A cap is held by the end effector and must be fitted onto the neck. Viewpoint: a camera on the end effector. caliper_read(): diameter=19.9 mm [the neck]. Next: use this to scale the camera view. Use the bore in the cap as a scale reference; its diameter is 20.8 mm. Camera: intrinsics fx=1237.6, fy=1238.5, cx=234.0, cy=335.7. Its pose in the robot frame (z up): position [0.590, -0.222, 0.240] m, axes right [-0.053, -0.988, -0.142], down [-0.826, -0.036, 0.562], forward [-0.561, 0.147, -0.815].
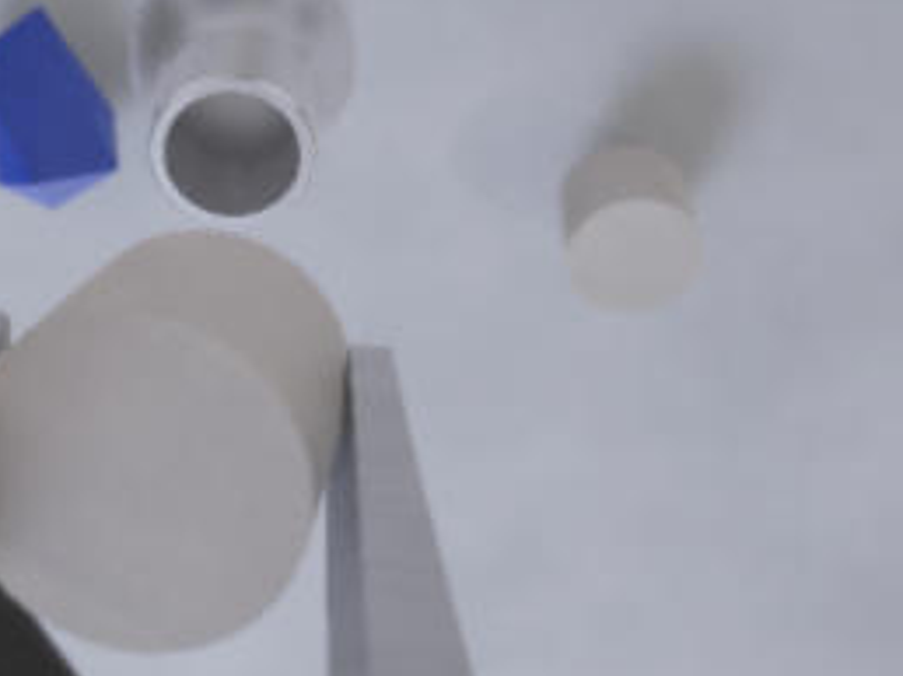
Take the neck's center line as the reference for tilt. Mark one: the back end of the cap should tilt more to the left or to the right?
right
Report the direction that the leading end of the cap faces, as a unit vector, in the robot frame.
[-0.29, -0.04, -0.96]
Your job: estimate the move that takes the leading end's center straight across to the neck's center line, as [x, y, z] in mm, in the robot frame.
[-0.9, 0.2, 0.0]
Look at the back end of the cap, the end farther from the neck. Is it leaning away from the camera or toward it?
Toward it
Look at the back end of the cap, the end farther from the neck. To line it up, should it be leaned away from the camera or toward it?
Away
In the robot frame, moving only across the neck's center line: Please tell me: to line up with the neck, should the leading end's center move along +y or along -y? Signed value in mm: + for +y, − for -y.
0
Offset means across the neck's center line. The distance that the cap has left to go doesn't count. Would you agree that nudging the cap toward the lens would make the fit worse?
Yes
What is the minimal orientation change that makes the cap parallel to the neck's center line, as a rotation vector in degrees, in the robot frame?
[8, -17, -2]
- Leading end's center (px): (206, 372)
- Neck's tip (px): (231, 156)
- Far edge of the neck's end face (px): (223, 229)
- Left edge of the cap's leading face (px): (67, 346)
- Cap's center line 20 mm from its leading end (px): (147, 461)
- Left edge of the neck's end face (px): (147, 145)
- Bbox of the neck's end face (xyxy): [147, 76, 315, 229]
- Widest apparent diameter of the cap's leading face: 292 px
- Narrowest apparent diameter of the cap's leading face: 268 px
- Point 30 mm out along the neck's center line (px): (215, 292)
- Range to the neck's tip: 14.7 cm
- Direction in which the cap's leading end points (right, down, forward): [0.19, -0.30, 0.93]
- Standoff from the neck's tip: 44 mm
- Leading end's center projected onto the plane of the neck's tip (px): (232, 149)
